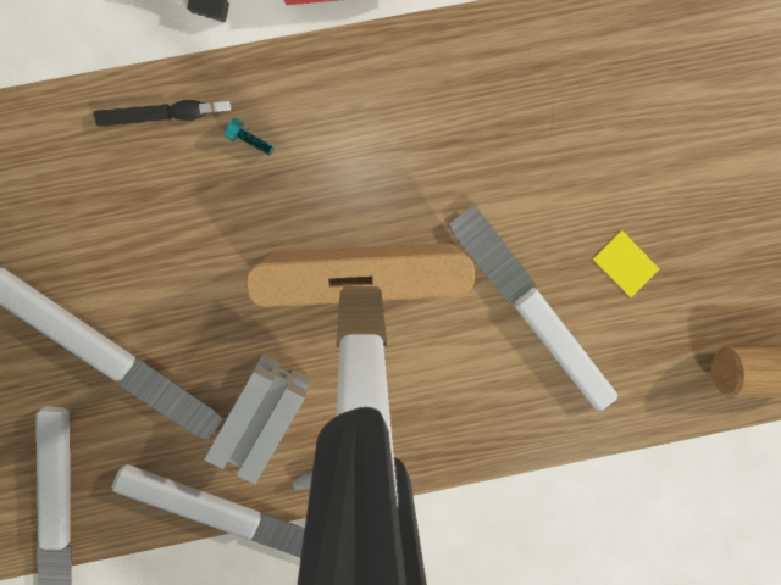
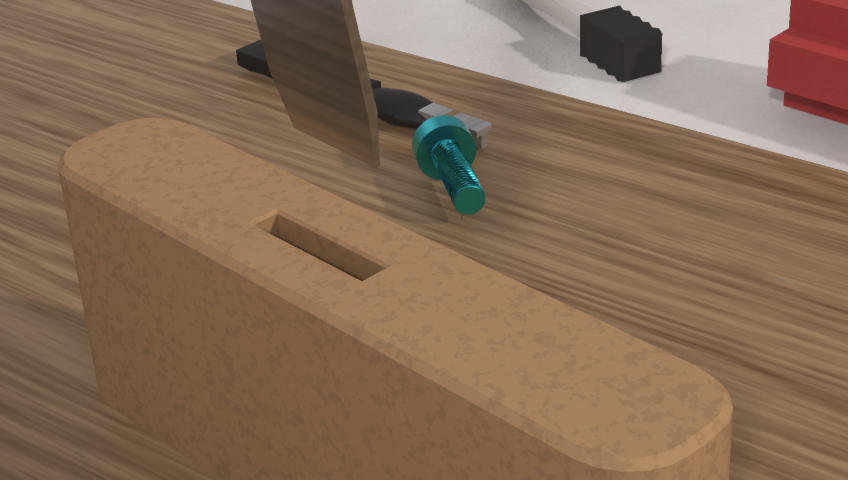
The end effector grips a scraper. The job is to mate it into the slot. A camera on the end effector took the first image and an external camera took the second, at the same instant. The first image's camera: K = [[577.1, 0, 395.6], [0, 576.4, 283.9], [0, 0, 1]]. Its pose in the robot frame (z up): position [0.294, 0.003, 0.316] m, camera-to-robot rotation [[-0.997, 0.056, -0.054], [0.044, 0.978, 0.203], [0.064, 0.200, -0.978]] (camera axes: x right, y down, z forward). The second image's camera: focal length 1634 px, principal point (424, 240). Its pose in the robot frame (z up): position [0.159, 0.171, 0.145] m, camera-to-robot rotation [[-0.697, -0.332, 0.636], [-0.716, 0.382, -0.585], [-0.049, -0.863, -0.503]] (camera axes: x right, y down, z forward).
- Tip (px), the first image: (360, 287)
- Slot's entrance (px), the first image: (350, 281)
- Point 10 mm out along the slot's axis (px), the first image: (350, 285)
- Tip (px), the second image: (335, 146)
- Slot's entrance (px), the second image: (317, 243)
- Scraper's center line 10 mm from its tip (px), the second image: (318, 76)
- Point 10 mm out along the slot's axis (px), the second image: (311, 174)
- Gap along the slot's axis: 15.5 mm
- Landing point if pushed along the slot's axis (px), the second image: (345, 255)
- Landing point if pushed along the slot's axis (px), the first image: (360, 280)

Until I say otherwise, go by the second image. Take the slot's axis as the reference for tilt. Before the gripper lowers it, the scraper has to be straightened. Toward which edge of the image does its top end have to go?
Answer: Right

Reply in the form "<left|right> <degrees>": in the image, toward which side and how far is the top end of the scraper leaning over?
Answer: left 7.9

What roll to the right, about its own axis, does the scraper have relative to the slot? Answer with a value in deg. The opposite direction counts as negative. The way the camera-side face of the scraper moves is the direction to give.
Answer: -2.3

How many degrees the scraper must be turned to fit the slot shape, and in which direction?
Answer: 2.3° counterclockwise

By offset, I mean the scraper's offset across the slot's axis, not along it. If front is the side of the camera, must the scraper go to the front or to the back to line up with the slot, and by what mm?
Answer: To the back, 3.7 mm.

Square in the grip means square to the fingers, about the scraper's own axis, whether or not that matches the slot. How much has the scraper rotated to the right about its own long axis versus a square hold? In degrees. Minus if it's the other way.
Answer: -20.1

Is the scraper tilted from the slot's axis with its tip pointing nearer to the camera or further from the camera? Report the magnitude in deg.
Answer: 5.9° further

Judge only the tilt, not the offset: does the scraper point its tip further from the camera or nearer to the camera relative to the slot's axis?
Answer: Further
